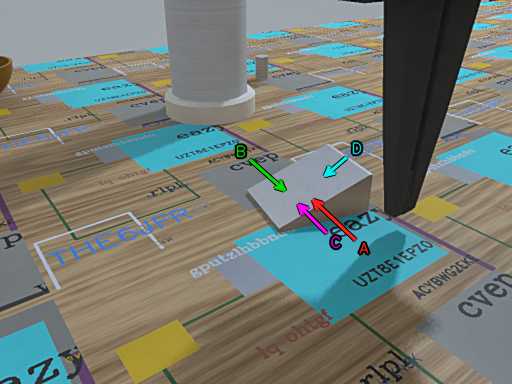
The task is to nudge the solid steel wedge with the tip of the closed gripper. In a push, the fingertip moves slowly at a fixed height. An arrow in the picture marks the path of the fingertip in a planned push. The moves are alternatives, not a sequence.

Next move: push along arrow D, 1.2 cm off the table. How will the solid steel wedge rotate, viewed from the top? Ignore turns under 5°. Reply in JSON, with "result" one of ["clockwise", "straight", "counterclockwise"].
{"result": "counterclockwise"}

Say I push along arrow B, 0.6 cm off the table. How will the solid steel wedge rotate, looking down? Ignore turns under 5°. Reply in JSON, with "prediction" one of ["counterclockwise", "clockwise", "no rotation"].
{"prediction": "counterclockwise"}

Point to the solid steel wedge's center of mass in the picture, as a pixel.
(317, 187)
